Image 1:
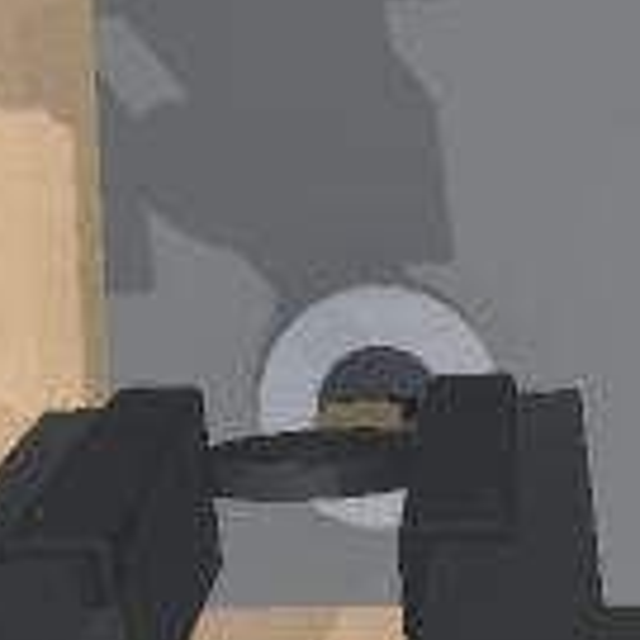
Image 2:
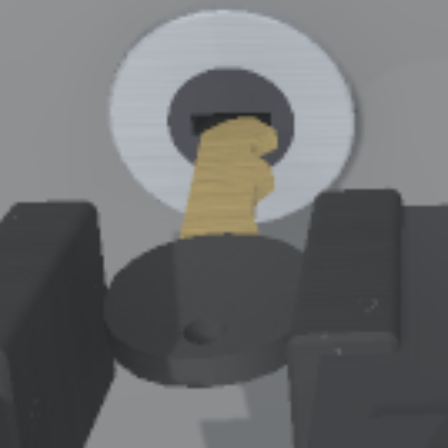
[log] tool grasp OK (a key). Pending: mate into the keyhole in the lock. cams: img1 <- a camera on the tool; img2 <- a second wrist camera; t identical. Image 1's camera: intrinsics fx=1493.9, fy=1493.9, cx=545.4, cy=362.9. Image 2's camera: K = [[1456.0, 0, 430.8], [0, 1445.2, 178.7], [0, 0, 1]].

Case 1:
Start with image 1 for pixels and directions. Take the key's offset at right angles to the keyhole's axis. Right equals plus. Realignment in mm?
1.5 mm
